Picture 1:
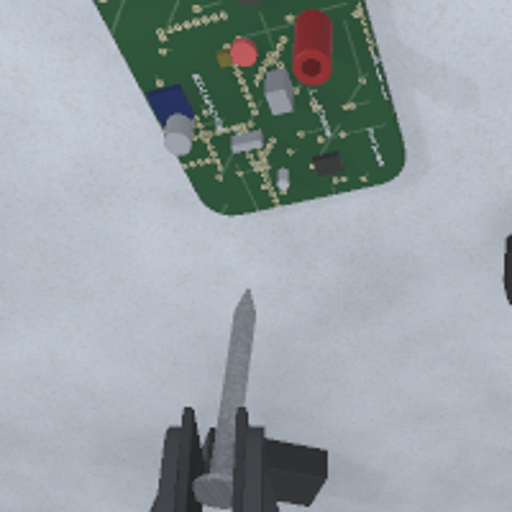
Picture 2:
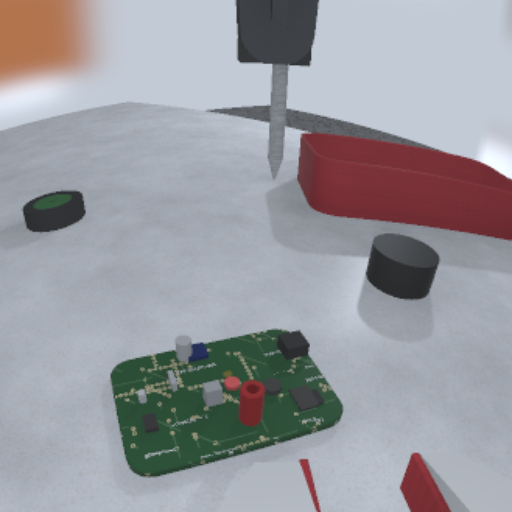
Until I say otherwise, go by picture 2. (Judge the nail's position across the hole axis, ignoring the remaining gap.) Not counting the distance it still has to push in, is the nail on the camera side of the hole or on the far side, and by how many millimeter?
On the far side, 10.0 mm.

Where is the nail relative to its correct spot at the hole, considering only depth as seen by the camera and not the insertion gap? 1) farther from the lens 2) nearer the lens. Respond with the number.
1

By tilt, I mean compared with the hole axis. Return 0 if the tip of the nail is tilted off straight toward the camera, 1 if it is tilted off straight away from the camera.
0

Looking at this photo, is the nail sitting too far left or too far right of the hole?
It's sitting too far right.

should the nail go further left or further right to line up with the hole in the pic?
further left

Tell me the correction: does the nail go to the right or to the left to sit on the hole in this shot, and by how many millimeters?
To the left, 1.6 millimeters
